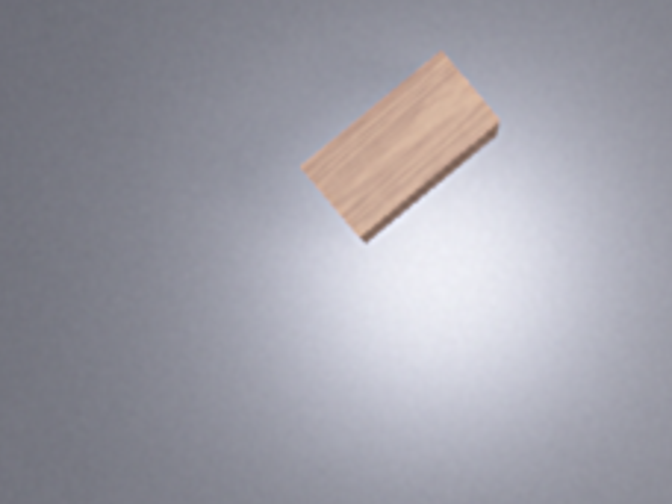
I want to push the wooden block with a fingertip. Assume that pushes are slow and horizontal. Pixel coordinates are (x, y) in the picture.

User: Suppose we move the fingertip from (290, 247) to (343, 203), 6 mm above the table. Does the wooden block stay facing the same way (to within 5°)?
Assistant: Yes.

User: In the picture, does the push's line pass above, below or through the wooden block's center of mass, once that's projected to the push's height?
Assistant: Through it

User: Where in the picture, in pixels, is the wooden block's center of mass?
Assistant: (402, 150)
